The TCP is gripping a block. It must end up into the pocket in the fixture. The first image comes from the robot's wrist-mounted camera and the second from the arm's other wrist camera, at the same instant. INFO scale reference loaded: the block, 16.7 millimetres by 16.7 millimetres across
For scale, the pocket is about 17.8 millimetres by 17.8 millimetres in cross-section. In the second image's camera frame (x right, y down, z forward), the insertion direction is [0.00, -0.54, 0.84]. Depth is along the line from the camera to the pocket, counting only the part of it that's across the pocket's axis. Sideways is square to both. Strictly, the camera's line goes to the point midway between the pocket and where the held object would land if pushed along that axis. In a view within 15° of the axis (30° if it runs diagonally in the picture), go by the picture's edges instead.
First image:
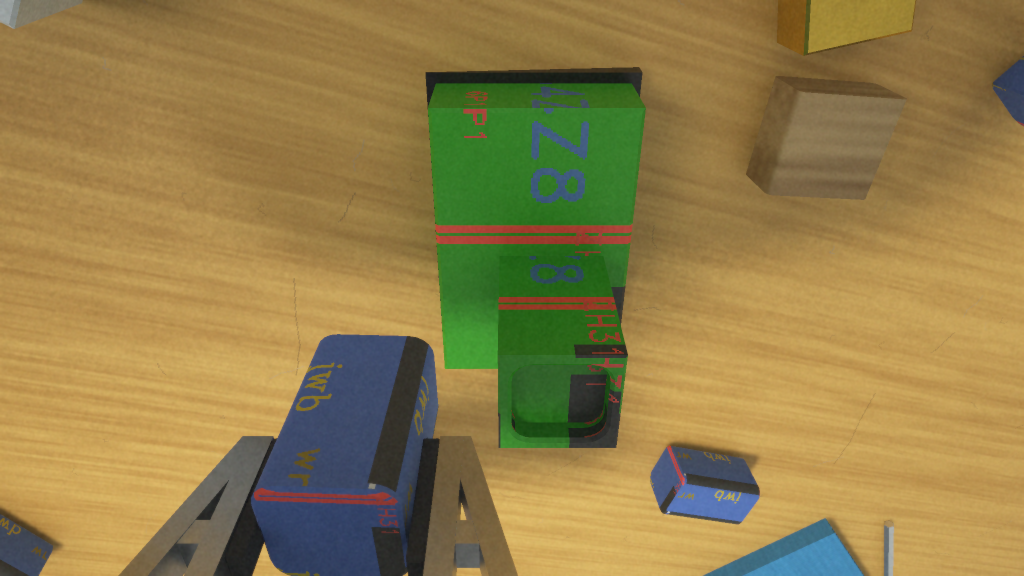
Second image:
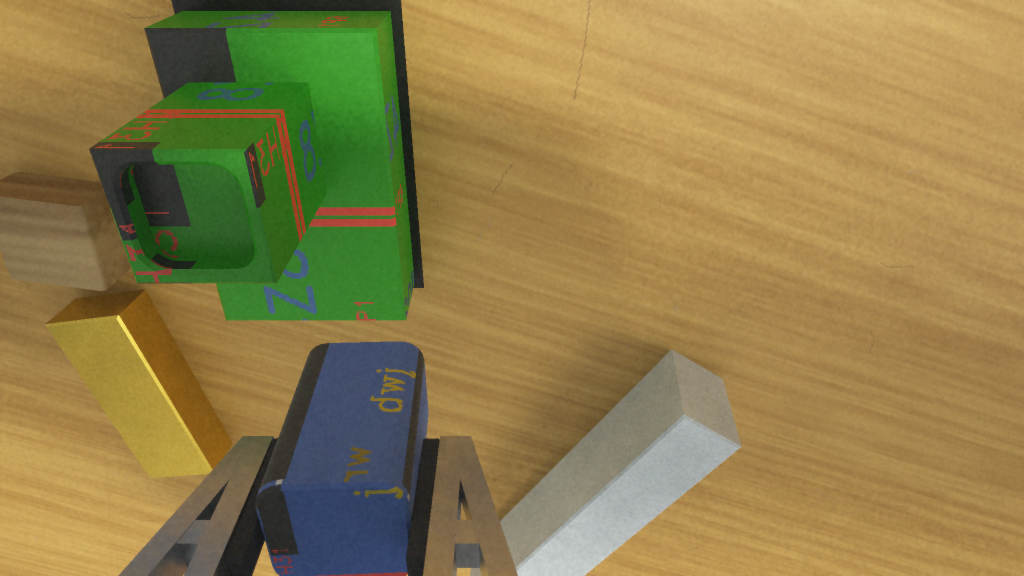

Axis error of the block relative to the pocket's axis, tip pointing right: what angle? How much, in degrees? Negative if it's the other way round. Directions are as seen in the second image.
-1
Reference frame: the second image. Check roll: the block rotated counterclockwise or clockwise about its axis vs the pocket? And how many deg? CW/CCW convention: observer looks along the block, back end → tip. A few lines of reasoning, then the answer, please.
Across its tip, its midline runs from (316, 387) to (423, 385)
Matched to the pocket, that would run from (316, 387) to (423, 385)
So it's rolled about 0°
So: 0°
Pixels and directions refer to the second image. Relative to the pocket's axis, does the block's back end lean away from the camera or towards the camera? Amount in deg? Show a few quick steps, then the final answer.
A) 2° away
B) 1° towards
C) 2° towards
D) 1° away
If it were straight, the block would be seen about 42° from end-on
It's seen about 40° from end-on
Its back end leans 42 - 40 = 2° towards the camera, so its tip points away from the camera
So: C
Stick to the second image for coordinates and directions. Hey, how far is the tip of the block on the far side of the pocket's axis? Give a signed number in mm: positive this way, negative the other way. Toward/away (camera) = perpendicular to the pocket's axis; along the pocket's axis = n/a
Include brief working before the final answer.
The second image: tip at (370, 386), pocket at (187, 221)
The first image: tip at (380, 377), pocket at (560, 405)
Let g be the gap along the axis, d the offset away from the second image's camera, and s the offset to the right in the second image
s ≈ 34.4 mm
In the second image it looks 3.1 mm out along the axis: 0.59 g + 0.78 d - 0.21 s = 3.1
In the first image it looks -6.2 mm out along the axis: 0.68 g - 0.57 d - 0.46 s = -6.2
Solving: g = 15.5 mm, d = 1.5 mm
So: 1.5
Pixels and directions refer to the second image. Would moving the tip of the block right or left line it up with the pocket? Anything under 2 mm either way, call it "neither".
Left
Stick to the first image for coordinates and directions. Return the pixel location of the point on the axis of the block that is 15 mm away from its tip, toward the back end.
(356, 456)
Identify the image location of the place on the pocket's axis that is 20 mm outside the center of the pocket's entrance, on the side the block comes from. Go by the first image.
(568, 491)
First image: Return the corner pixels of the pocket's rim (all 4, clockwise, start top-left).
(511, 367), (612, 367), (604, 440), (511, 440)
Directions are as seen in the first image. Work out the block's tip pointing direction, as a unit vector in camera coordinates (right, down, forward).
[0.04, -0.57, 0.82]
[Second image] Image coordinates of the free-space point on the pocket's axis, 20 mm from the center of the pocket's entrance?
(123, 292)
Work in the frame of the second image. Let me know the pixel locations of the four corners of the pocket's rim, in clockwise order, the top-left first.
(110, 166), (232, 166), (257, 271), (146, 271)
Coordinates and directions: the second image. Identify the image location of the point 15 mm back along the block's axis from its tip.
(354, 460)
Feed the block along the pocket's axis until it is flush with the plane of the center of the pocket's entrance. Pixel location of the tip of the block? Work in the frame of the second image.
(386, 325)
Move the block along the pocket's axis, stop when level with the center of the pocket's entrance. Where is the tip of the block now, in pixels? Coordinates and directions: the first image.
(395, 317)
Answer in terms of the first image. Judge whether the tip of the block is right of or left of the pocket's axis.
Left
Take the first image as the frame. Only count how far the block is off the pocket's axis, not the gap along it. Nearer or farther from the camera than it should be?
nearer
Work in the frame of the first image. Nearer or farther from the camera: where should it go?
farther
